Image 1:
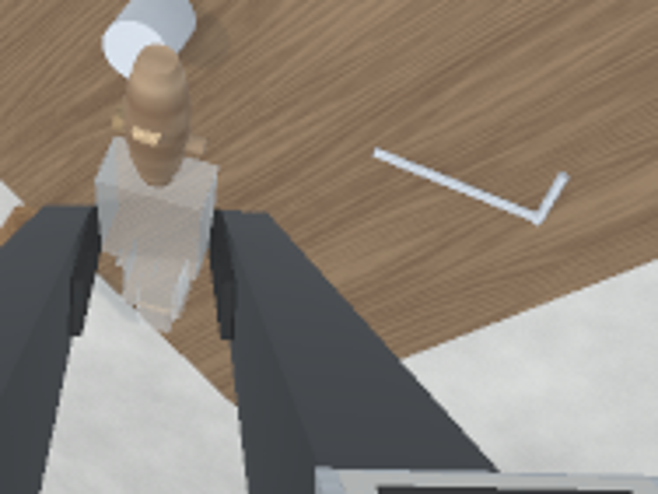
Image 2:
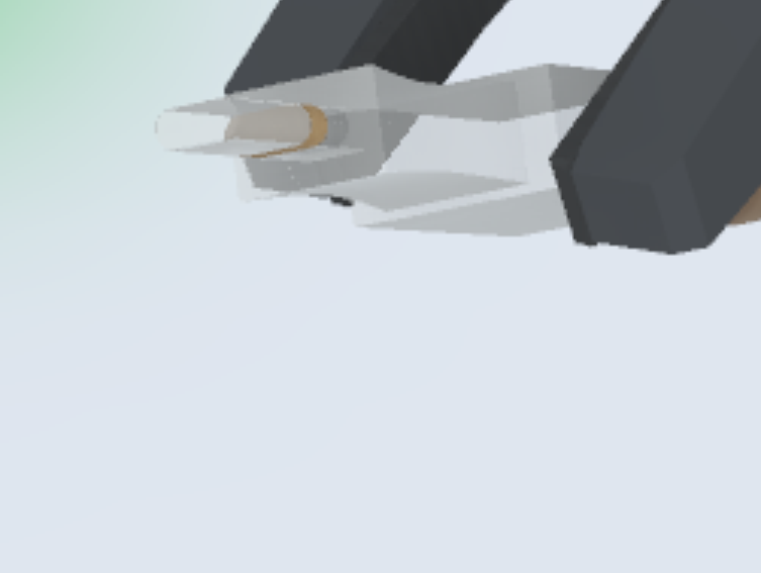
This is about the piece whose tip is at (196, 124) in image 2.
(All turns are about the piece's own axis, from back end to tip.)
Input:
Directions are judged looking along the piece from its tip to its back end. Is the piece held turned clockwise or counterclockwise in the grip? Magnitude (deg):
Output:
counterclockwise, 17 degrees

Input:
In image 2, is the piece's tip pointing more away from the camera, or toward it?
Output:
toward
